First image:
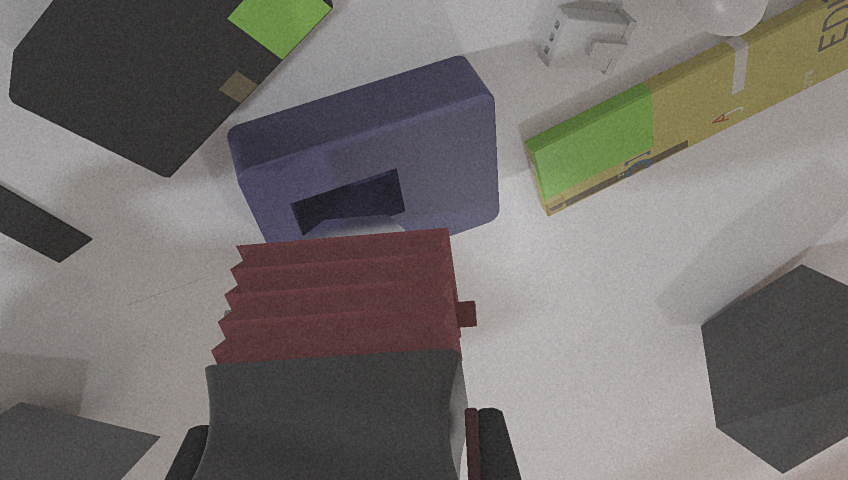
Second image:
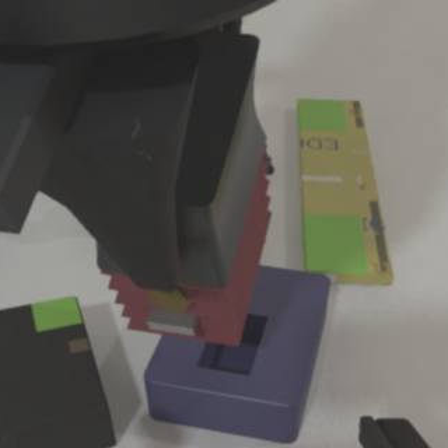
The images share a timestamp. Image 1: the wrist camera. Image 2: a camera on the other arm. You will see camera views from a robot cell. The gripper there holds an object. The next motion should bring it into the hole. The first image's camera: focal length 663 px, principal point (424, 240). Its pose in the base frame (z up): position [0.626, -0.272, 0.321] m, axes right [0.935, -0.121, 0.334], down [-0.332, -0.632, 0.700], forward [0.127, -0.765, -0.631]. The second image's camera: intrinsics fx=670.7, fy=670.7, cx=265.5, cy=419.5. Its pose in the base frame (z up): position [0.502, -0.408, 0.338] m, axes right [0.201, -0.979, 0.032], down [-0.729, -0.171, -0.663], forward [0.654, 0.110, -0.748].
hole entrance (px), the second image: (233, 340)
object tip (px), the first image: (359, 228)
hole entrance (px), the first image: (350, 207)
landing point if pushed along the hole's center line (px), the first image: (343, 188)
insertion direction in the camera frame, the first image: [-0.33, -0.70, 0.63]
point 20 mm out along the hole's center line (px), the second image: (233, 278)
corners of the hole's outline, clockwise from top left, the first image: (289, 203), (396, 167), (405, 211), (306, 245)
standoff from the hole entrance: 12.4 mm
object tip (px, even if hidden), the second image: (209, 300)
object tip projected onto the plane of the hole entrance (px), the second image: (211, 337)
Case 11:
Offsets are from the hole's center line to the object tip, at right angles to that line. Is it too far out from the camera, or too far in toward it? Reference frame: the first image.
Too far in toward the camera, 6.2 mm.
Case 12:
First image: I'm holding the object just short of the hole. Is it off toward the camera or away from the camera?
It's off toward the camera.
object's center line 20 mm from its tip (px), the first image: (353, 311)
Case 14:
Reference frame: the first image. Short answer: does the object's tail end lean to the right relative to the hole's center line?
no
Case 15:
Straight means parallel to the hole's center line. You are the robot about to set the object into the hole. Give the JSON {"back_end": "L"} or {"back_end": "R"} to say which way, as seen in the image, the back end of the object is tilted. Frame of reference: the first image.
{"back_end": "L"}
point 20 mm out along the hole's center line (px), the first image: (376, 274)
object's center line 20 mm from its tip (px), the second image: (197, 251)
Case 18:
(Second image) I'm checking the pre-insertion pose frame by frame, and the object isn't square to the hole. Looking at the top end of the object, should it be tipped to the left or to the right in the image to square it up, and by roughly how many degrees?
To the right, about 6°
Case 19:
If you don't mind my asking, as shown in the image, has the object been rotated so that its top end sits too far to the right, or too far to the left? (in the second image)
Its top end sits 6° too far to the left.
